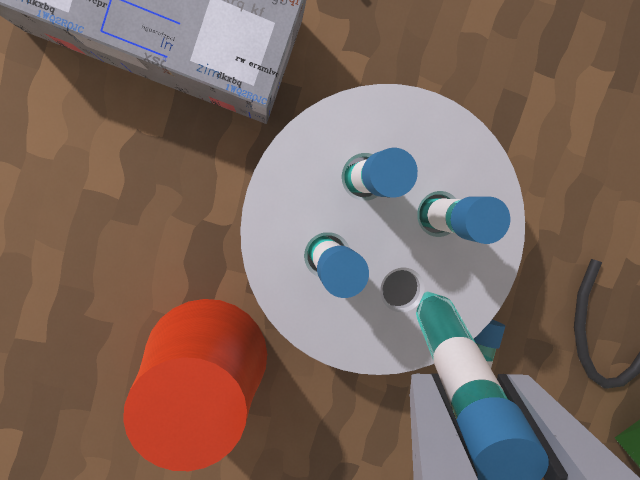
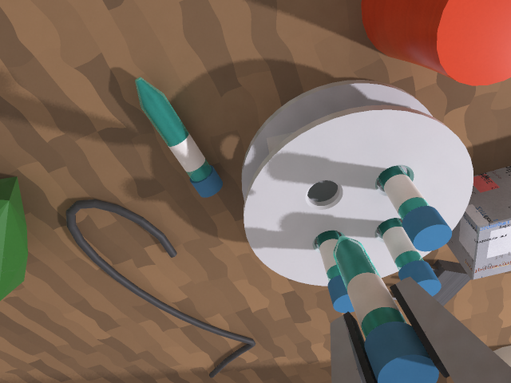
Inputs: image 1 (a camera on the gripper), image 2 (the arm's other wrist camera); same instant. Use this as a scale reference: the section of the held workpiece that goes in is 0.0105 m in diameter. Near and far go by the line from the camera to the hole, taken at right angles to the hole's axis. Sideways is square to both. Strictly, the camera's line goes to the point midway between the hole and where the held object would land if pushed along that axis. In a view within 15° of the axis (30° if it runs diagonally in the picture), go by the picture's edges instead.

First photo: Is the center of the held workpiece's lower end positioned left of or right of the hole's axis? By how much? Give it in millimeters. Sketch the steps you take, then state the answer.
Leading end at x=427, y=295, hole at x=402, y=290
Gap along the axis ≈ 22.4 mm
Pushed straight in, it lands at x=403, y=280
Its miss has a component of 0.7 px right
Scale that way ≈ 2.83 px/mm
Offset = 0.7 / 2.83 = 0.2 mm
Answer: right, 0.2 mm
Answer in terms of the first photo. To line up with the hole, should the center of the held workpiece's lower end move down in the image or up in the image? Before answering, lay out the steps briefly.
Leading end at x=427, y=295, hole at x=402, y=290
Gap along the axis ≈ 22.4 mm
Pushed straight in, it lands at x=403, y=280
Its miss has a component of 10.0 px up in the image
Scale that way ≈ 2.86 px/mm
Offset = 10.0 / 2.86 = 3.5 mm
Answer: down
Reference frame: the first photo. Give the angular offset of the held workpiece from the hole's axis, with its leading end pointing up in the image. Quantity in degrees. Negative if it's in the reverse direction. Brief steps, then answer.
Leading end at x=427, y=295
50 mm back along its center line: x=490, y=428
If it were straight, that would be at x=531, y=363
The difference has a component of 68.5 px down in the image
At about 5.3 px/mm, that's 68.5 / 5.3 = 12.9 mm
Its back end leans asin(12.9 / 50) = 15° that way, so its leading end points up in the image
Answer: 15
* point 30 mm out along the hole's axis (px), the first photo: x=436, y=314
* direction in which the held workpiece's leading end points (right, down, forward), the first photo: [0.00, -0.37, 0.93]
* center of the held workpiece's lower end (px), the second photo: x=342, y=238
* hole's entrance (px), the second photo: x=324, y=195
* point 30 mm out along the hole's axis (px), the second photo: x=343, y=249
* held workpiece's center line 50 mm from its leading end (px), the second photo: x=393, y=345
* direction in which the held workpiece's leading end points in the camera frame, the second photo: [0.00, -0.37, 0.93]
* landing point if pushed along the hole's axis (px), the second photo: x=327, y=200
